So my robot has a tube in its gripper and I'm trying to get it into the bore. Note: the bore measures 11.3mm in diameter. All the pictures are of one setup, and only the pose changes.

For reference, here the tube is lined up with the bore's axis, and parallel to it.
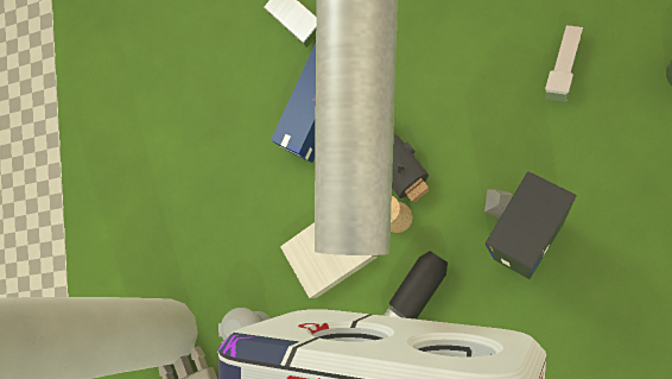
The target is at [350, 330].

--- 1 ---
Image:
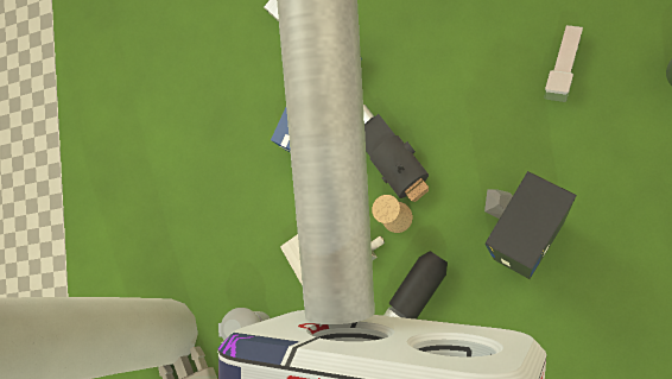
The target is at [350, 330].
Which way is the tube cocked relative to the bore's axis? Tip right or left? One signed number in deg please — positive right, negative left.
4.8
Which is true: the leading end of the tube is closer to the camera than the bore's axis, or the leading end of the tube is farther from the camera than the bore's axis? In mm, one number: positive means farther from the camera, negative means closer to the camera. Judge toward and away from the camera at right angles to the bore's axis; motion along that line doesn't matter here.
4.6
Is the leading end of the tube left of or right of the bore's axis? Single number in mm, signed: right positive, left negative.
-1.6
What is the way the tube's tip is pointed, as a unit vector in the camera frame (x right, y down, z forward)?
[0.05, 0.97, 0.24]

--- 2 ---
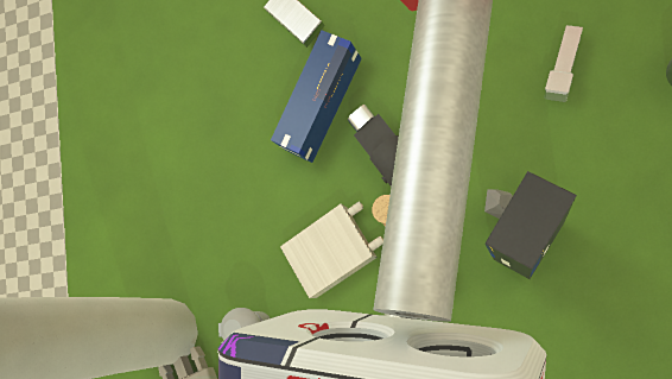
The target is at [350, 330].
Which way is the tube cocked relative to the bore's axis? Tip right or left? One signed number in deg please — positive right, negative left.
-6.6
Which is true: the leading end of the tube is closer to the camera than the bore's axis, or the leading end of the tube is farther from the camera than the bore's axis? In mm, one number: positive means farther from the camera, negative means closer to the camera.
-4.1
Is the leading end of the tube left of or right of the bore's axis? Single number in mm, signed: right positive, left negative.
8.7
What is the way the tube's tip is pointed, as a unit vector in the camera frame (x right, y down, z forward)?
[-0.14, 0.98, -0.10]

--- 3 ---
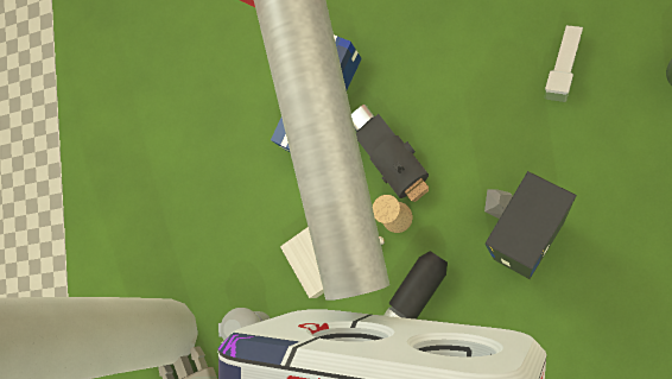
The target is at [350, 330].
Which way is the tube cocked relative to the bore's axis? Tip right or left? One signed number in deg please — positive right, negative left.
14.3
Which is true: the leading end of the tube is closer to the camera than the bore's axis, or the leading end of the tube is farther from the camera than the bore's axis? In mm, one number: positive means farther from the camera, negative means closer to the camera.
9.5
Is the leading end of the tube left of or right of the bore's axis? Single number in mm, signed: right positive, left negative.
1.0
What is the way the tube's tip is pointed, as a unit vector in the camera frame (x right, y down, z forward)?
[0.22, 0.97, 0.11]

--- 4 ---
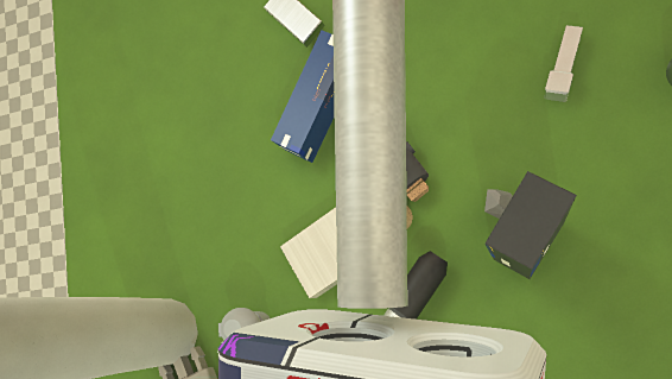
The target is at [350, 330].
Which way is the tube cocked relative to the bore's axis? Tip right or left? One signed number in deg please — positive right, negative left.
2.1
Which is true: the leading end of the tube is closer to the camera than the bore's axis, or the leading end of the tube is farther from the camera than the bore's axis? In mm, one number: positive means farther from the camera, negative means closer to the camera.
4.2
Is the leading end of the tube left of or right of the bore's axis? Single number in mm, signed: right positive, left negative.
3.2
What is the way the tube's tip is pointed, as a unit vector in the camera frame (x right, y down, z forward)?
[0.01, 1.00, 0.05]

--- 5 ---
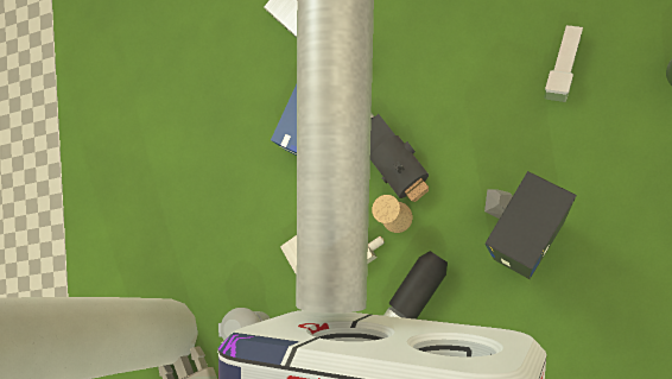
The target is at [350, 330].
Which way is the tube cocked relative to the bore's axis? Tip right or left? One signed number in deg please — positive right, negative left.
0.0
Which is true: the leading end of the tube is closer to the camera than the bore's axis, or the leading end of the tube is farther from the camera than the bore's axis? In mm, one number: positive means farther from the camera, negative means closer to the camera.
4.8
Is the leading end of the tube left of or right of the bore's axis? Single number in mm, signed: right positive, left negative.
-3.0
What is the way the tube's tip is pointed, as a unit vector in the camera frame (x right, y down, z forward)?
[-0.03, 0.99, 0.16]

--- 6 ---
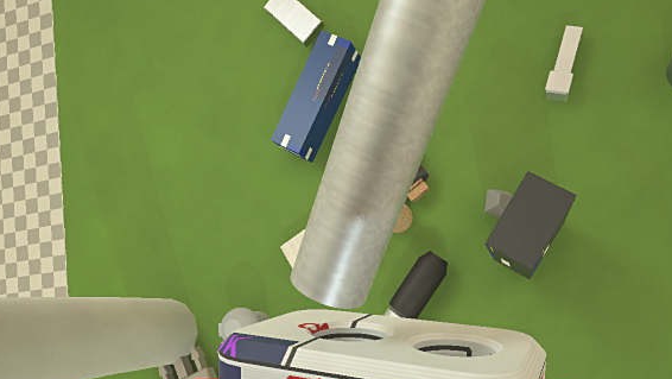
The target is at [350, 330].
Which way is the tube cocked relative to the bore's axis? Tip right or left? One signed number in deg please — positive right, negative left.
-17.7
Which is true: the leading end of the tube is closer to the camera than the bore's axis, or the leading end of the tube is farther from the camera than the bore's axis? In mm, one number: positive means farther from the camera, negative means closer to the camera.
-3.8
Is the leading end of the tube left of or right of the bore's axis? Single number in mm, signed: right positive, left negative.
-3.3
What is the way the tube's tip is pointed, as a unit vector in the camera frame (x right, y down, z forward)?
[-0.34, 0.85, 0.40]

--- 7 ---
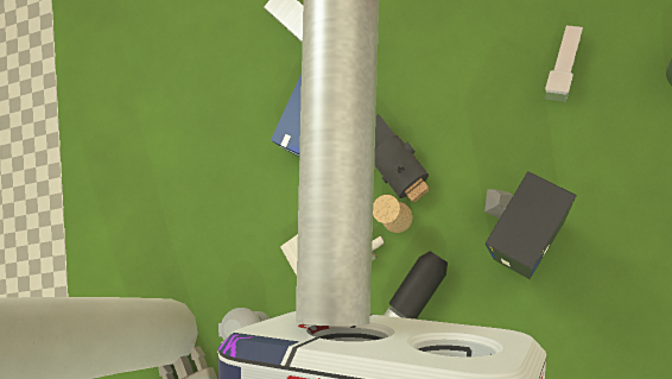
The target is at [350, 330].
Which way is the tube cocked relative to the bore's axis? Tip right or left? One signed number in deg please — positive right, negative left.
-0.6
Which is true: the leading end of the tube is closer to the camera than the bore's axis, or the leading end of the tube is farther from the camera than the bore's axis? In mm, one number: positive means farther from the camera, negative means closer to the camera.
-0.1
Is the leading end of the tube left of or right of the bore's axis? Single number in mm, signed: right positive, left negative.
-2.6
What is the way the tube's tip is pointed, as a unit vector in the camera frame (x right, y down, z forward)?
[-0.03, 1.00, 0.03]
